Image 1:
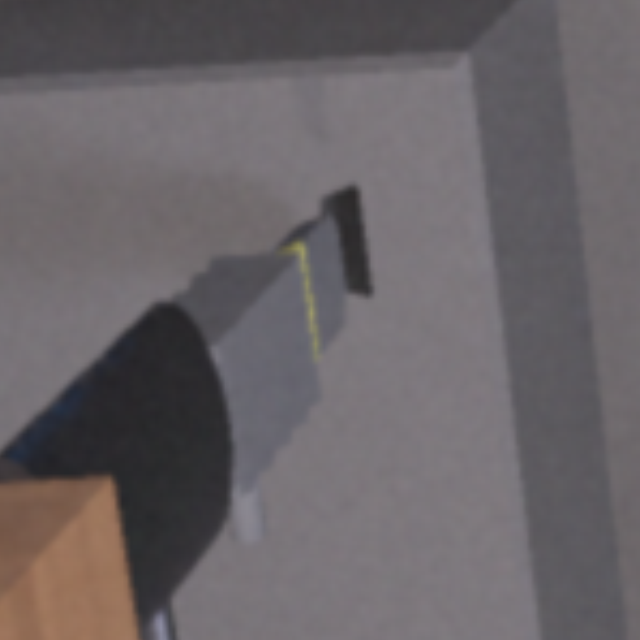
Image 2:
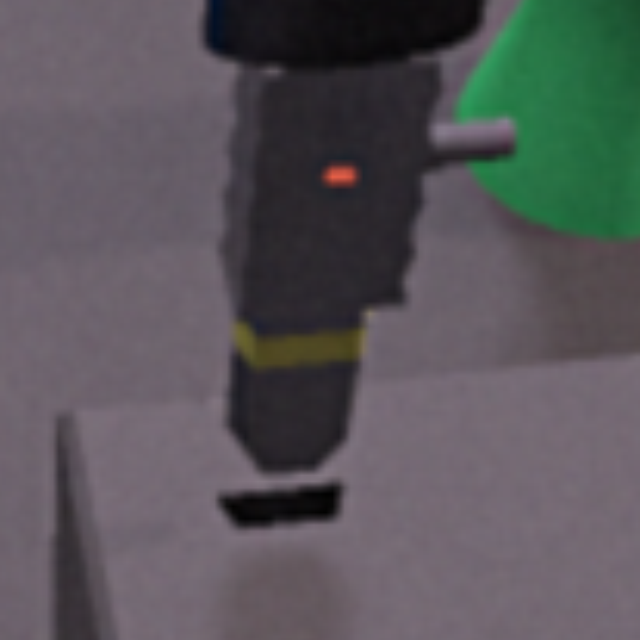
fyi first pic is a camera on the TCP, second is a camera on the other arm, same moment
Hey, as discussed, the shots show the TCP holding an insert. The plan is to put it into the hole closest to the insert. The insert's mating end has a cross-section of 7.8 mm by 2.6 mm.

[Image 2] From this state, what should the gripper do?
It's lined up and straight, so slide it straight in.
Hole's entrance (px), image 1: (345, 242)
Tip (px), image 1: (331, 257)
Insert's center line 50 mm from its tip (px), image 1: (102, 515)
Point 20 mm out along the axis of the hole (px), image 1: (271, 326)
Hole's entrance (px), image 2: (283, 506)
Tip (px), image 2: (288, 465)
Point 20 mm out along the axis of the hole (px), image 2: (311, 288)
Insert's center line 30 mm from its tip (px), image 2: (333, 107)
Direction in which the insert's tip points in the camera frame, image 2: [-0.05, 0.63, 0.78]
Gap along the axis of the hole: 4.1 mm
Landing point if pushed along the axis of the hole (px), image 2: (282, 506)
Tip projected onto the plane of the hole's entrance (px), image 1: (345, 241)
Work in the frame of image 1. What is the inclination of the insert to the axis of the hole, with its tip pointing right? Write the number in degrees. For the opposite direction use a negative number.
0
